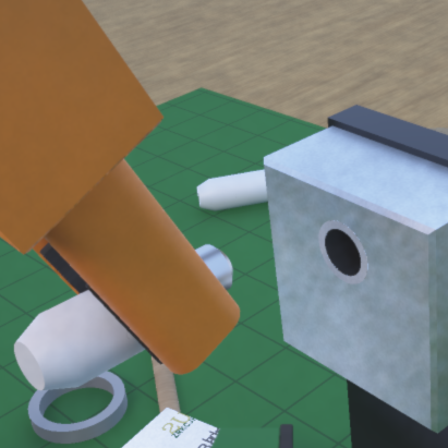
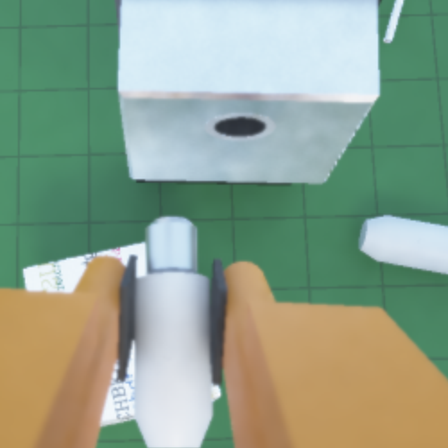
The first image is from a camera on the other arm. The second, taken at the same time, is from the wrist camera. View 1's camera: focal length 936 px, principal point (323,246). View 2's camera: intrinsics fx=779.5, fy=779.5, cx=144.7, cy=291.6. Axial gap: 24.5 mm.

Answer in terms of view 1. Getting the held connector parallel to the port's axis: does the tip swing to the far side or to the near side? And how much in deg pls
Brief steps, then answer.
If it were straight, the held connector would be seen about 62° from end-on
It's seen about 59° from end-on
Its back end leans 62 - 59 = 3° to the near side, so its tip points to the far side
Final answer: 3° to the near side
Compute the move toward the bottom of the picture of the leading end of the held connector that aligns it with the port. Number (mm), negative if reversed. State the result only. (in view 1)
11.2
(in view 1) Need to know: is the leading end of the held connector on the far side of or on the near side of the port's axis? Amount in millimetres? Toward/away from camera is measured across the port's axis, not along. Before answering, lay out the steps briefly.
View 1: tip at (221,264), port at (342,252)
View 2: tip at (171,222), port at (240,127)
Let g be the gap along the axis, d the offset away from view 1's camera, and s the offset downward in view 1
s ≈ -11.2 mm
In view 1 it looks 26.4 mm out along the axis: 0.82 g + 0.57 d + 0.02 s = 26.4
In view 2 it looks -15.7 mm across the axis (right is positive): -0.84 d + 0.54 s = -15.7
Solving: g = 24.5 mm, d = 11.5 mm
Final answer: 11.5 mm to the far side
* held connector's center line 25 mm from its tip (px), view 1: (134,310)
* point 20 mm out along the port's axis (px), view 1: (280,287)
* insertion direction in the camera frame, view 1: [0.72, -0.40, 0.56]
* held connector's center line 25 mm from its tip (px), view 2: (172,328)
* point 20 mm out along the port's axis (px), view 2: (239,207)
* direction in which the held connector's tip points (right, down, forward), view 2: [0.00, -0.98, 0.21]
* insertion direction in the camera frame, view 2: [0.03, -0.98, 0.18]
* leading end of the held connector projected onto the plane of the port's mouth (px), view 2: (173,122)
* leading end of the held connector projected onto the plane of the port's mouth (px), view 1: (298,225)
